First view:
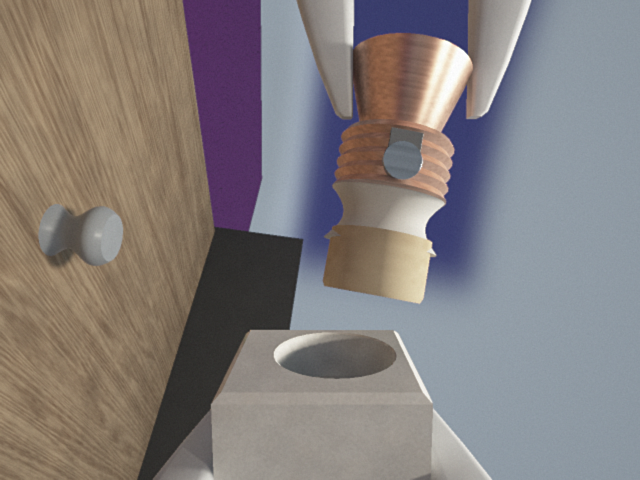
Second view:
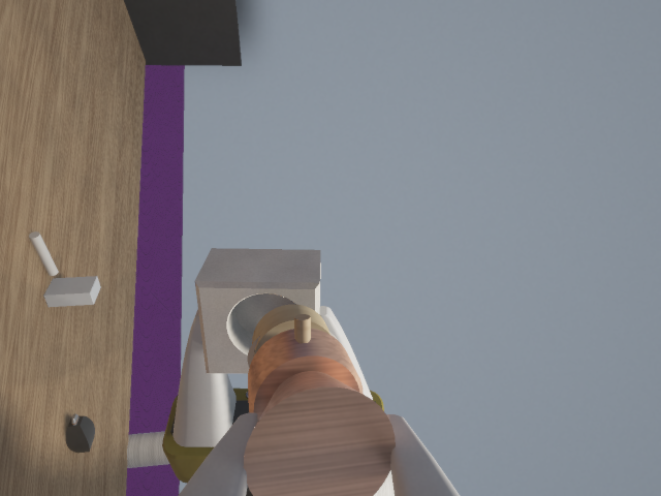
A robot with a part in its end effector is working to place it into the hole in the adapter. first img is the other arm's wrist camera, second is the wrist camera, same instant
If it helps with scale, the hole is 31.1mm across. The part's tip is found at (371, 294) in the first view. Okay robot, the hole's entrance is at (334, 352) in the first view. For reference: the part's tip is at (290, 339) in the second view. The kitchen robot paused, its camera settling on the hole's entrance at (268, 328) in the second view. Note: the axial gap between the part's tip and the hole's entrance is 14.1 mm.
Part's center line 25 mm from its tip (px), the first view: (386, 205)
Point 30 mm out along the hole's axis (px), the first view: (335, 239)
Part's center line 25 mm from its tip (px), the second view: (299, 372)
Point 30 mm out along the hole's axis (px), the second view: (257, 381)
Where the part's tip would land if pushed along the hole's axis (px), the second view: (293, 316)
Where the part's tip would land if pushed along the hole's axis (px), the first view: (370, 344)
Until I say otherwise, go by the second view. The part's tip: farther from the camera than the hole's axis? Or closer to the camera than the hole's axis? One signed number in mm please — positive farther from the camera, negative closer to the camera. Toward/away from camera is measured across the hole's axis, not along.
-7
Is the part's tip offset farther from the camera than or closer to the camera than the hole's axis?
Closer
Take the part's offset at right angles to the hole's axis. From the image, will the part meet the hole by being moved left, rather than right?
Yes
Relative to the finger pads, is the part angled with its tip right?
No
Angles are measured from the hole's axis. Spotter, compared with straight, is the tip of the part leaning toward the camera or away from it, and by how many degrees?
Away from the camera, 15°
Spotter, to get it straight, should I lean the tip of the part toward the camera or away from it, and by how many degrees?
Toward the camera, 15°
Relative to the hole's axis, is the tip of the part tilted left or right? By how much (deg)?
8° left
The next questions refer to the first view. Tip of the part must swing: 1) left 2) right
2
